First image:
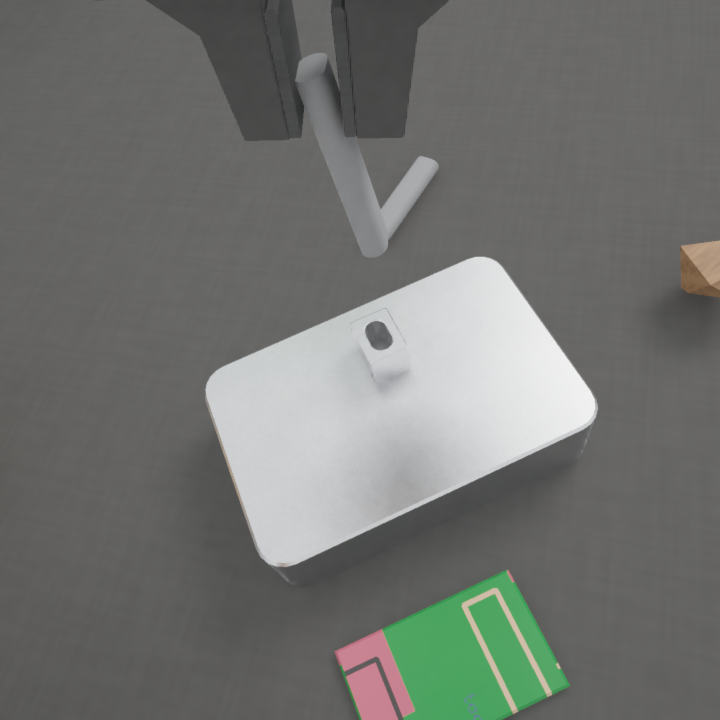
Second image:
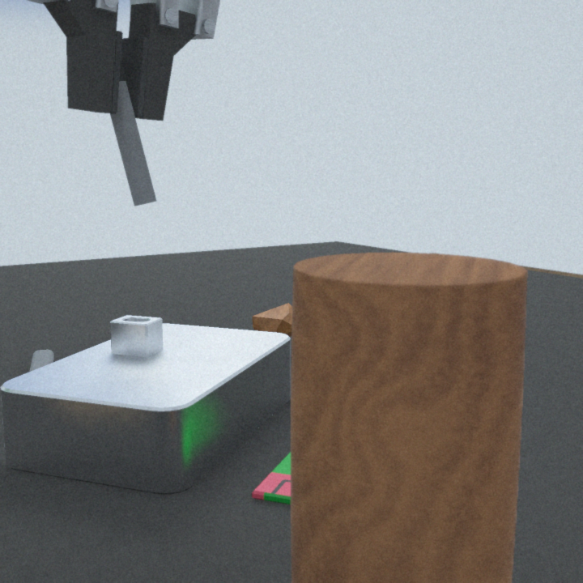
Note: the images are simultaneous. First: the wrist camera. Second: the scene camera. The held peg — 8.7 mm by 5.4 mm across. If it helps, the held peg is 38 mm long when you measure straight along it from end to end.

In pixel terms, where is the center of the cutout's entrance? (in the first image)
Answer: [378, 334]
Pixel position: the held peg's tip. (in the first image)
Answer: [375, 242]
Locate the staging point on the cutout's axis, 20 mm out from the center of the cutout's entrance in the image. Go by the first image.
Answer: [367, 287]
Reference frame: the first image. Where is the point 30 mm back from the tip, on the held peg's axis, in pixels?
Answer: [326, 110]
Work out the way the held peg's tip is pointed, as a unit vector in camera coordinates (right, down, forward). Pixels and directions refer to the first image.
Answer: [0.29, 0.61, 0.73]
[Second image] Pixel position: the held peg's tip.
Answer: [145, 203]
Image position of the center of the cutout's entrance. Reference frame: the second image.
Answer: [136, 319]
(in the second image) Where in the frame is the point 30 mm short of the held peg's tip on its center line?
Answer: [120, 109]
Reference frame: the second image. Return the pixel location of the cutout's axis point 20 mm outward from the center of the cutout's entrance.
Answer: [134, 258]
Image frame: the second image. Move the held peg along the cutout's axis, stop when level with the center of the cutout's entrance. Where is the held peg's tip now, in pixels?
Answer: [149, 318]
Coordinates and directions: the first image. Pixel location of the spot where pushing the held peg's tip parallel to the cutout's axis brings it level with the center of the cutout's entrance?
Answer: [393, 339]
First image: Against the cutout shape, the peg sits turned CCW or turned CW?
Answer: CW
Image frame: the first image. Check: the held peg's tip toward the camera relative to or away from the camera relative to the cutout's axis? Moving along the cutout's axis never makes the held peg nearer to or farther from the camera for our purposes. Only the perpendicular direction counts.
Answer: toward
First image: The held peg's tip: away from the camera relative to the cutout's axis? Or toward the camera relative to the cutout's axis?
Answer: toward
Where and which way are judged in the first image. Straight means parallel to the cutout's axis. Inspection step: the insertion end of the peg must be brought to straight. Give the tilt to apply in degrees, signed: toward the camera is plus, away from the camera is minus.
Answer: -11°
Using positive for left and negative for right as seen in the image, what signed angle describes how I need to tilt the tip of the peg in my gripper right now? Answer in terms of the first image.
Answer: 7°
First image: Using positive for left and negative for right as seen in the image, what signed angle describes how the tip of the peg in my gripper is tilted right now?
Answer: -7°
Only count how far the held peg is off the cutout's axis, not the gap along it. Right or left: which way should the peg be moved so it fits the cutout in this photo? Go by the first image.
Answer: left
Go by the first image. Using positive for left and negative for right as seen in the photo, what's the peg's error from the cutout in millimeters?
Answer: -3.5 mm
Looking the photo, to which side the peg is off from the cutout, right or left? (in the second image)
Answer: Right
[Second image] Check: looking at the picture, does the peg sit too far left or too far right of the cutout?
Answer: Too far right
